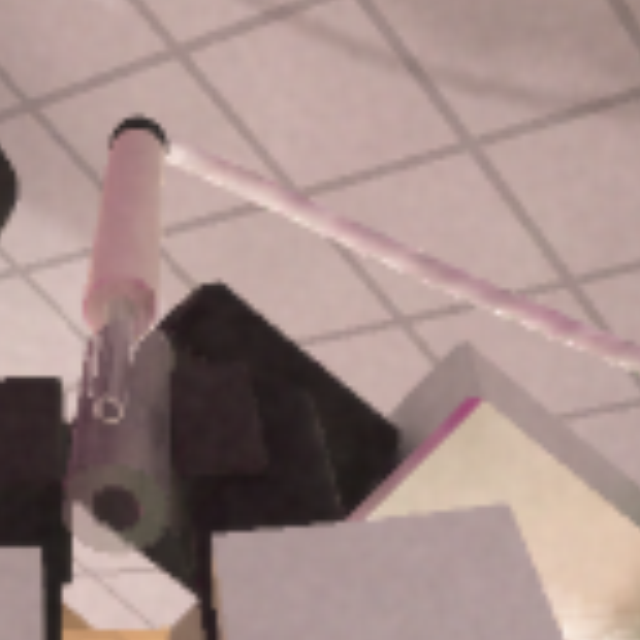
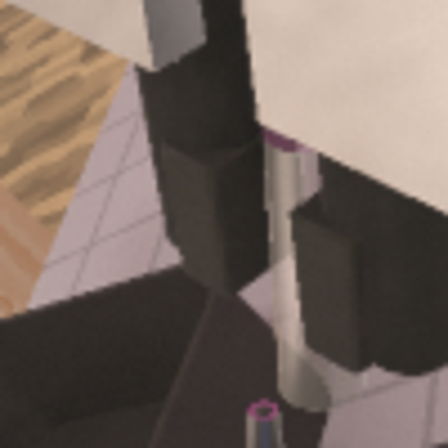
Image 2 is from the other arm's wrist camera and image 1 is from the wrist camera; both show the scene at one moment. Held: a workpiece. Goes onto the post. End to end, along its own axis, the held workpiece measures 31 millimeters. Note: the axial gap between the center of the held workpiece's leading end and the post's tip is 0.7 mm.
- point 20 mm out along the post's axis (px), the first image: x=98, y=503
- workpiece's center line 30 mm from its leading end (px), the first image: x=115, y=505
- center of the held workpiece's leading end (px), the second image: x=322, y=387
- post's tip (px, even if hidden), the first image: x=109, y=411

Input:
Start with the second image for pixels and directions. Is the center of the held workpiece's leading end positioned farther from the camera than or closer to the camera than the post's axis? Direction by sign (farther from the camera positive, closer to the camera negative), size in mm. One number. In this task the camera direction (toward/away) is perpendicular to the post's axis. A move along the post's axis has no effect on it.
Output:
2.8

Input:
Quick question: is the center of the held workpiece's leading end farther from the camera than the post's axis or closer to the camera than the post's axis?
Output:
farther
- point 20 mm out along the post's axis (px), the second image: x=255, y=249

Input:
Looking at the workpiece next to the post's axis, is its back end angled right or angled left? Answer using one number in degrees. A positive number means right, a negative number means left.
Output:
-1
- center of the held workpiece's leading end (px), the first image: x=129, y=357
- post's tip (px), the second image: x=263, y=410
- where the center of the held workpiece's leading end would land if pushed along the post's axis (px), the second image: x=322, y=392
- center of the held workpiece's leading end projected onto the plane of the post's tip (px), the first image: x=129, y=354

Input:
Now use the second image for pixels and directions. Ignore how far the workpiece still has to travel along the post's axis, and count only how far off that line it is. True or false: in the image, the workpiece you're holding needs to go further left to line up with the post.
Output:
True
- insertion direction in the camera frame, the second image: [0.04, 0.90, 0.44]
